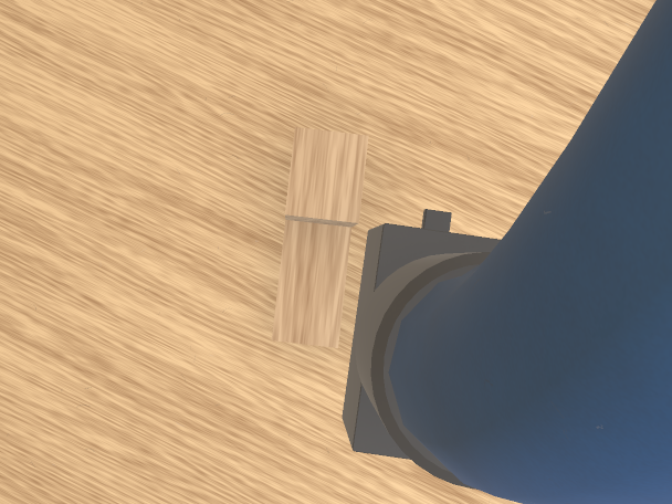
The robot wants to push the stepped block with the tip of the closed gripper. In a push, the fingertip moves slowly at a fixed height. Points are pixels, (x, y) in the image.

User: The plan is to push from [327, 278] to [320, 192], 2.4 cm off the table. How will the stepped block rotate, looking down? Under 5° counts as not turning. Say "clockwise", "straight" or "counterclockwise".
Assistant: straight

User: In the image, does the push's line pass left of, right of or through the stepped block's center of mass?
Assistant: Through it

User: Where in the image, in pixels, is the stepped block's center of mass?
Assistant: [321, 207]
